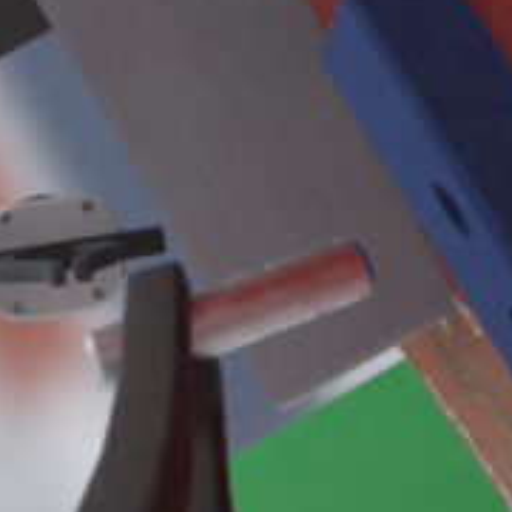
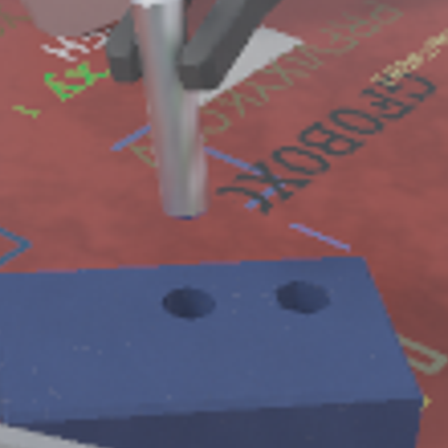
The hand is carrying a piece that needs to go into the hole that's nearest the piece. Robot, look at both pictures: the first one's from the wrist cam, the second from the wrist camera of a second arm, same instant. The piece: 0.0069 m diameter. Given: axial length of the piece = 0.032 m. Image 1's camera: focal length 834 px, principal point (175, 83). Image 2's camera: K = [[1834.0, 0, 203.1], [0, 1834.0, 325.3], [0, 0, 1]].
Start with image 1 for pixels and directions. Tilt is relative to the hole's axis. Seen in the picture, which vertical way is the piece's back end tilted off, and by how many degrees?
Up, 8°
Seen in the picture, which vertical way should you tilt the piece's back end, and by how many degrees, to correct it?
Down, 8°
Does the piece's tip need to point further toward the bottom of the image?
No
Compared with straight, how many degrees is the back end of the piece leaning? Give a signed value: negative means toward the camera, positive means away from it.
-11°
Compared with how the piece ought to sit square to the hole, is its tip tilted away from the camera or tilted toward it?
Away from the camera
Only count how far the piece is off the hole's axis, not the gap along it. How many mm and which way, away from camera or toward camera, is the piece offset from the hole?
4.1 mm toward the camera.
